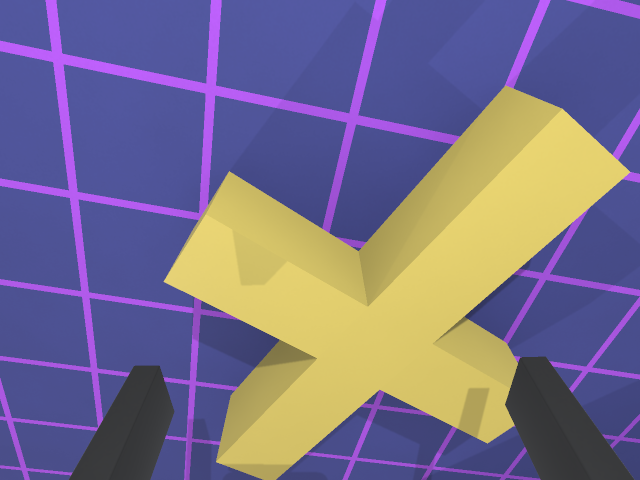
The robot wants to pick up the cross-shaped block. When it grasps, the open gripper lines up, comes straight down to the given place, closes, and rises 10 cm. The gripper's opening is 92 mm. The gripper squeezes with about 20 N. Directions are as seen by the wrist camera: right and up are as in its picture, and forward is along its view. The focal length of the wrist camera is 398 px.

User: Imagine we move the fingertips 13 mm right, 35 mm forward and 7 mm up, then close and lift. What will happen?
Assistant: It's held firmly, and lifts cleanly.

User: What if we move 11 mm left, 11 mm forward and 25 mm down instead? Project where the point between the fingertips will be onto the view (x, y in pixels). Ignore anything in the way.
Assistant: [301, 458]

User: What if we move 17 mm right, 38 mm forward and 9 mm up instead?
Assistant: [380, 323]

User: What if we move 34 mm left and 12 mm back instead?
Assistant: [196, 405]

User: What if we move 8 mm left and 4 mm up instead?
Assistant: [310, 369]

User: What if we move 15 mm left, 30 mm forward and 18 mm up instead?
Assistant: [290, 300]

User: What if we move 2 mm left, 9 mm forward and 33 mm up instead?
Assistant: [332, 262]

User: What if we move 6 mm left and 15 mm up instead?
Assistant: [316, 328]
